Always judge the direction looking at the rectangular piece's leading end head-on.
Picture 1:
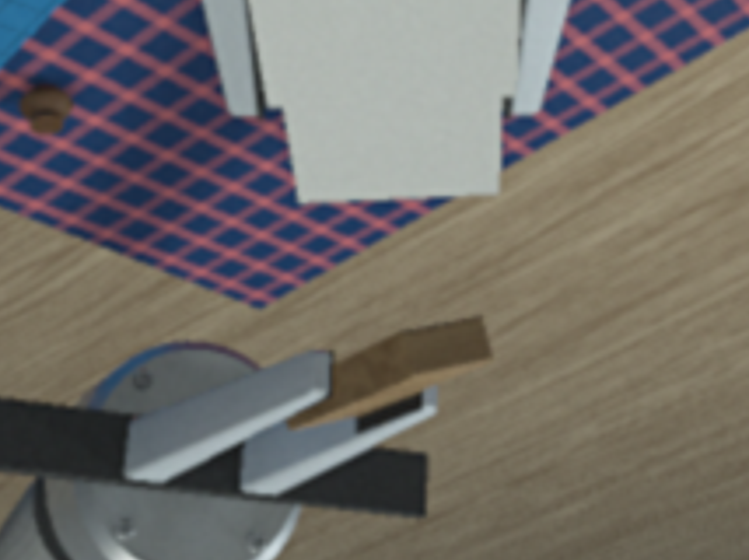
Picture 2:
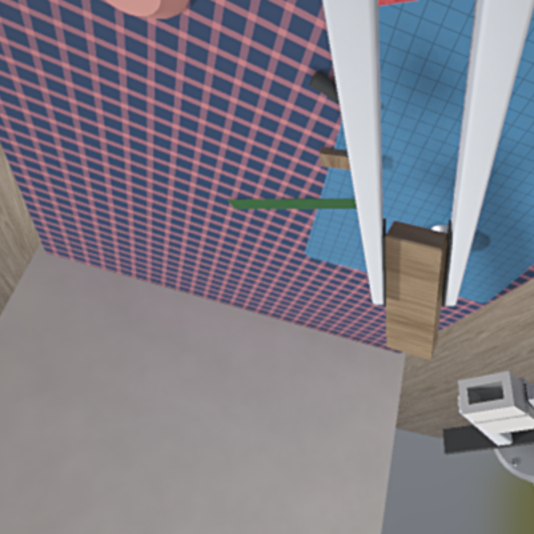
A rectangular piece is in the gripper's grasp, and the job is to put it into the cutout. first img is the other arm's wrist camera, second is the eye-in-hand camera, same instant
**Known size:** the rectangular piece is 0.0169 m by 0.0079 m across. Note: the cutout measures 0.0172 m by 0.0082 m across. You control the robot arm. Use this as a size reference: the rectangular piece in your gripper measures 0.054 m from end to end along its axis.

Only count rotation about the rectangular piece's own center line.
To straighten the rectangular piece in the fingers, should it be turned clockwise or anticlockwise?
Clockwise

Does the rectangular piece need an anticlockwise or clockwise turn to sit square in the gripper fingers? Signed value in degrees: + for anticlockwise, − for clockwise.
-18

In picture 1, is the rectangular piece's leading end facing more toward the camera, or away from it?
Toward
